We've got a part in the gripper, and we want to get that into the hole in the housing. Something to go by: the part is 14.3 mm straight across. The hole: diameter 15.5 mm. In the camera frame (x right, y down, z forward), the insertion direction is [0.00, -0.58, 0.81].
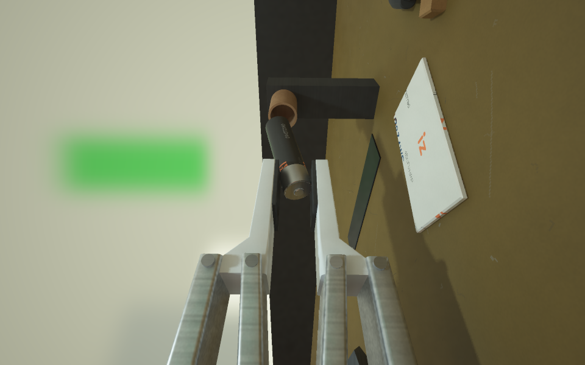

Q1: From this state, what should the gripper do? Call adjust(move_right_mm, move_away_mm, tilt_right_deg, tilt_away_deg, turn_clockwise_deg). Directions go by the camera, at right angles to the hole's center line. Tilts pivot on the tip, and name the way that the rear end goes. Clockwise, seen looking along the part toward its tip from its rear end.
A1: adjust(2.5, -0.1, -15, -12, 0)
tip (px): (277, 125)
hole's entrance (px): (282, 116)
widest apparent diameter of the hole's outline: 25 px
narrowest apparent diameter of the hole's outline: 23 px
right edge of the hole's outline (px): (294, 118)
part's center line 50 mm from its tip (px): (298, 190)
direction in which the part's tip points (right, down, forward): [-0.24, -0.74, 0.63]
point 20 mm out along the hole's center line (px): (281, 130)
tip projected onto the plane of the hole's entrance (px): (278, 116)
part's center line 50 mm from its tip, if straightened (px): (271, 174)
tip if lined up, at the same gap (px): (281, 126)
